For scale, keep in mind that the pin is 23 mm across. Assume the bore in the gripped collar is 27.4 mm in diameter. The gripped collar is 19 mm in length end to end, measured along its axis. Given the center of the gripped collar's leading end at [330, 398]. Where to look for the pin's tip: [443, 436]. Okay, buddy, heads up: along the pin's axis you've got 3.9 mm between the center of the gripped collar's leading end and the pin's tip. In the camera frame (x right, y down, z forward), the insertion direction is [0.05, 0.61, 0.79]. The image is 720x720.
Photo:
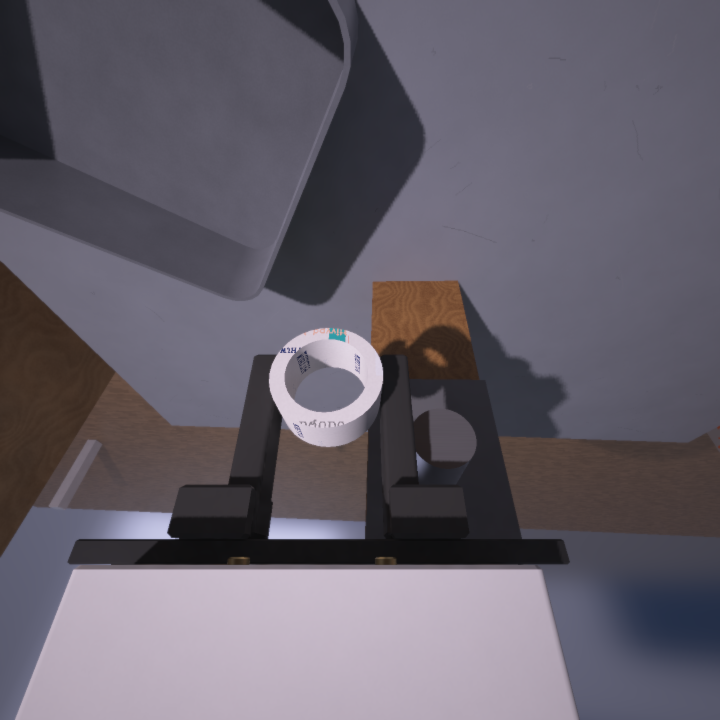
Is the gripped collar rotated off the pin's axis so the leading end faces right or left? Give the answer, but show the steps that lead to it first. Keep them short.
Leading end at [330, 398]
10 mm back along its center line: [328, 386]
If it were straight, that would be at [327, 383]
The difference has a component of 1.5 px right
At about 2.8 px/mm, that's 1.5 / 2.8 = 0.5 mm
Its tail end leans asin(0.5 / 10) = 3° that way, so its leading end points left
Answer: Left
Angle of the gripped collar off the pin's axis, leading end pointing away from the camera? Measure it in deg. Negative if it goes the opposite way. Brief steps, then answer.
If it were straight, the gripped collar would be seen about 32° from end-on
It's seen about 25° from end-on
Its tail end leans 32 - 25 = 7° closer to the camera, so its leading end points farther from the camera
Answer: +7
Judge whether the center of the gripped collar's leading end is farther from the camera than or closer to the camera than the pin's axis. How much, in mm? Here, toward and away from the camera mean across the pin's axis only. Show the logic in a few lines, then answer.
Leading end at [330, 398], pin at [443, 436]
Gap along the axis ≈ 3.9 mm
Pushed straight on, it lands at [332, 403]
Its miss has a component of 27.8 px farther from the camera
Scale that way ≈ 2.42 px/mm
Offset = 27.8 / 2.42 = 11.5 mm
Answer: 11.5 mm farther
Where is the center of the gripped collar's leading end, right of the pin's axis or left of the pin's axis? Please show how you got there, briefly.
Leading end at [330, 398], pin at [443, 436]
Gap along the axis ≈ 3.9 mm
Pushed straight on, it lands at [332, 403]
Its miss has a component of 112.0 px left
Scale that way ≈ 2.7 px/mm
Offset = 112.0 / 2.7 = 41.5 mm
Answer: Left
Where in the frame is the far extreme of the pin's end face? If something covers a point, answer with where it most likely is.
[440, 408]
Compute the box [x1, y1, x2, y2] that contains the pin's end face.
[410, 408, 476, 468]
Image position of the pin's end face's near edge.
[445, 468]
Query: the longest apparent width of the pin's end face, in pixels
68
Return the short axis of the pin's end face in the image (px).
58
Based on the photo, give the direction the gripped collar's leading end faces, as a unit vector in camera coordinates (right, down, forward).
[0.00, 0.53, 0.85]
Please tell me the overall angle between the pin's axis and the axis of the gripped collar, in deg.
7
